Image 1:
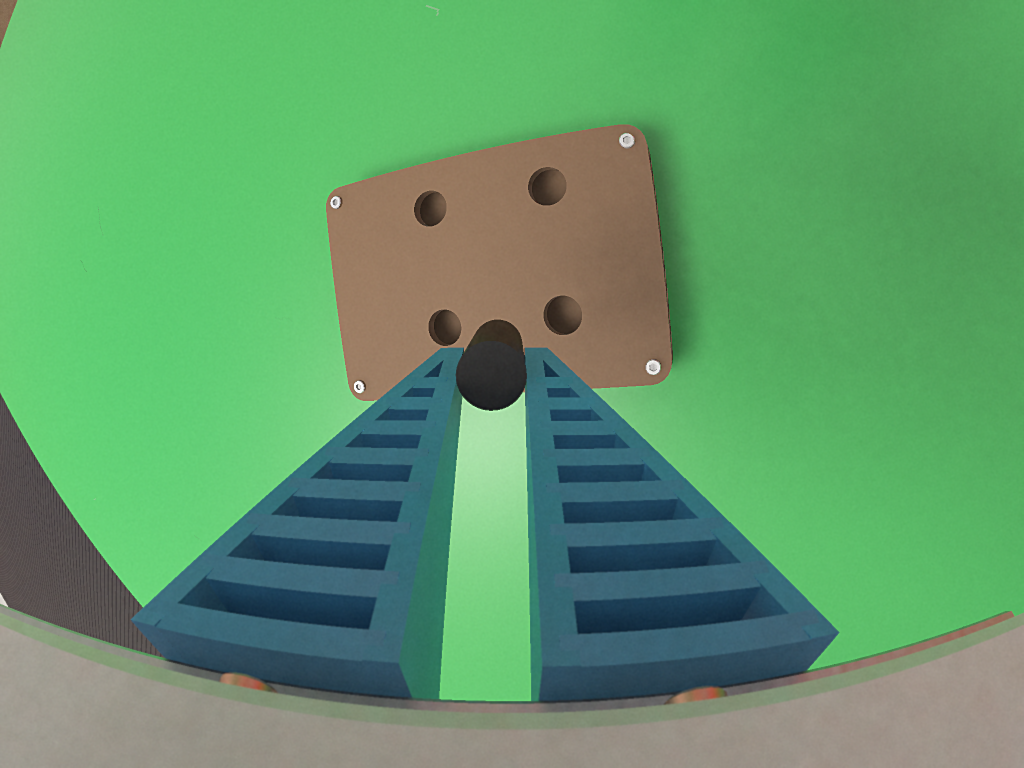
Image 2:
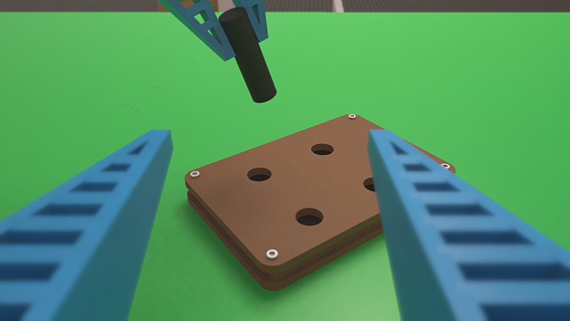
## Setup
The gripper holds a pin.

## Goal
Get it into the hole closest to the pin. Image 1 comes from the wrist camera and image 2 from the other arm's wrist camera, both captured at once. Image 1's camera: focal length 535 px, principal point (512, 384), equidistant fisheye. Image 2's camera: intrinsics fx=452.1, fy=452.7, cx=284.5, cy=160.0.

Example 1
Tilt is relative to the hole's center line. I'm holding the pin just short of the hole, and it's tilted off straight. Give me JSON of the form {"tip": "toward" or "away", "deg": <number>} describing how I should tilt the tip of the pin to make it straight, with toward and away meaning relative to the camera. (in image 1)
{"tip": "toward", "deg": 18}
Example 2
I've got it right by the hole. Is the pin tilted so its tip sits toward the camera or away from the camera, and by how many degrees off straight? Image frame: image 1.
Tip away from the camera, 18°
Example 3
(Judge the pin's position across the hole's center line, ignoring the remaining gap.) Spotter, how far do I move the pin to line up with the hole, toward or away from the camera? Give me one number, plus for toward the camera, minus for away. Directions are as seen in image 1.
+8 mm
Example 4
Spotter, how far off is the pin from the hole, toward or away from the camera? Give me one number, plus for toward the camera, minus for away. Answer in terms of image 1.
-8 mm
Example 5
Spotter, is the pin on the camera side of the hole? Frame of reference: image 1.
No
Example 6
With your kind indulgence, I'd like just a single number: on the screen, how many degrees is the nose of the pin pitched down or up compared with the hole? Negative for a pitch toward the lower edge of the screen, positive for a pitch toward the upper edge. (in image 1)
+6°
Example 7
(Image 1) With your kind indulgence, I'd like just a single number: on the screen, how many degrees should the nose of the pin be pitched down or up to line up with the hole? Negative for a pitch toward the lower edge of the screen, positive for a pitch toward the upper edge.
-6°
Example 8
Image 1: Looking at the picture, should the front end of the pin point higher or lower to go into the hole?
lower
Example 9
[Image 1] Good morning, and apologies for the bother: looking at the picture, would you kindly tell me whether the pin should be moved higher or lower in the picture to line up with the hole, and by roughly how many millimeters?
Higher, by 2 mm
